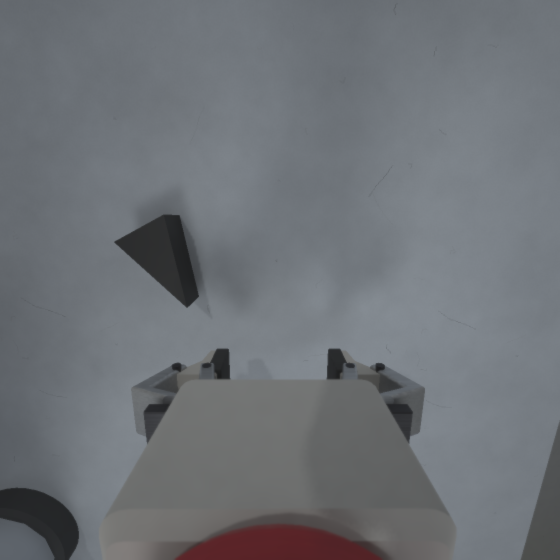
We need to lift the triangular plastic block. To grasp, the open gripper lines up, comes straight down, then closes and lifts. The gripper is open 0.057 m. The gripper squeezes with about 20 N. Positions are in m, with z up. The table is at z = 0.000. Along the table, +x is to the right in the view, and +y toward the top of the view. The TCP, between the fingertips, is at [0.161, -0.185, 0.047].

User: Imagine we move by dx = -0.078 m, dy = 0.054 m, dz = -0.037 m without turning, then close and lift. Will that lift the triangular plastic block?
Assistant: Yes

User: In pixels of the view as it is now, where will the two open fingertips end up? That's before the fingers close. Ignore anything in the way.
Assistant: [120, 266] and [205, 266]

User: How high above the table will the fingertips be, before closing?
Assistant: 0.010 m

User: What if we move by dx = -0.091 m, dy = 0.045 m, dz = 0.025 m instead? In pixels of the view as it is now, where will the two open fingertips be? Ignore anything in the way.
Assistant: [20, 306] and [143, 306]

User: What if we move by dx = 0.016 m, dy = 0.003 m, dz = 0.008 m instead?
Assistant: [255, 369] and [357, 369]
